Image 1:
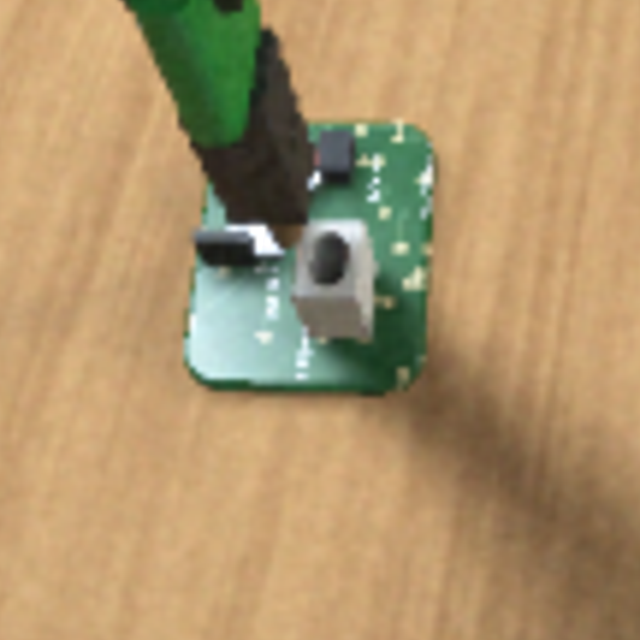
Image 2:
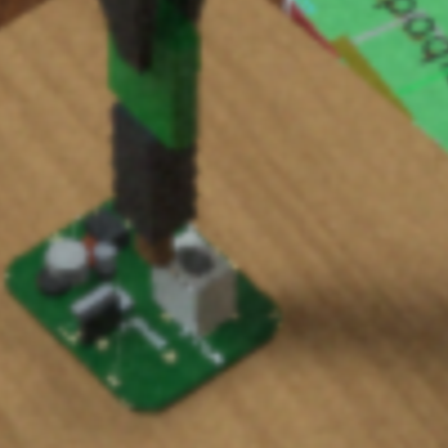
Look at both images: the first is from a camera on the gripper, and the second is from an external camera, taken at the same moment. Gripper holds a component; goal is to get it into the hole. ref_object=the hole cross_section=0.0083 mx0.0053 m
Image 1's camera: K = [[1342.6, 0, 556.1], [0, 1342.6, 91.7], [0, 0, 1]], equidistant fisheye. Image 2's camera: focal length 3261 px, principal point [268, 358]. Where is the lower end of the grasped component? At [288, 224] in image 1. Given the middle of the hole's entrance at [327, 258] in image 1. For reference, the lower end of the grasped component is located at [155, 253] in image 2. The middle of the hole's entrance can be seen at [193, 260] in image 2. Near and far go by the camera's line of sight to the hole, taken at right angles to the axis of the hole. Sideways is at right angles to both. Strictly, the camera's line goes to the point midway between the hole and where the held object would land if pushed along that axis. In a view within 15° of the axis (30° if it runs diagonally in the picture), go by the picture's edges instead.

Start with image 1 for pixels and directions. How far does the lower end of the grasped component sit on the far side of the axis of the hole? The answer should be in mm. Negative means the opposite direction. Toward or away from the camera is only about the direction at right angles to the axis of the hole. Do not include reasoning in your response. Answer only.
5.8
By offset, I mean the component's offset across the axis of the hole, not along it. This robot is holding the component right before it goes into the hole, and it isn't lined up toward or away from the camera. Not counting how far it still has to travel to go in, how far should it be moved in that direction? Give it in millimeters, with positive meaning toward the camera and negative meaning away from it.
+5.8 mm
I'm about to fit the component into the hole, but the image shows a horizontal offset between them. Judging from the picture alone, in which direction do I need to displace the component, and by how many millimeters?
Right, 3.7 mm.
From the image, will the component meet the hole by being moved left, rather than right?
No
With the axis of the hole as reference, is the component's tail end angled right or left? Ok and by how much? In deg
left, 1 degree
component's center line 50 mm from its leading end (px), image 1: [207, 23]
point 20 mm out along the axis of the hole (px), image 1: [304, 187]
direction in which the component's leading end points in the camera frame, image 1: [0.01, 0.52, 0.85]
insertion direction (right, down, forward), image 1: [0.00, 0.56, 0.83]
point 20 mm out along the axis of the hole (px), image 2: [190, 188]
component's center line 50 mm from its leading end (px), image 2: [153, 74]
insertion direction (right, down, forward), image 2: [0.01, 0.62, 0.79]
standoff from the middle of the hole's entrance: 2.7 mm
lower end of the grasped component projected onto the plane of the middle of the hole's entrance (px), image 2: [156, 263]
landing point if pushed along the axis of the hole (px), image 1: [291, 233]
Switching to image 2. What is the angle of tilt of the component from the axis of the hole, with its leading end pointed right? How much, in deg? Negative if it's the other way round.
-1
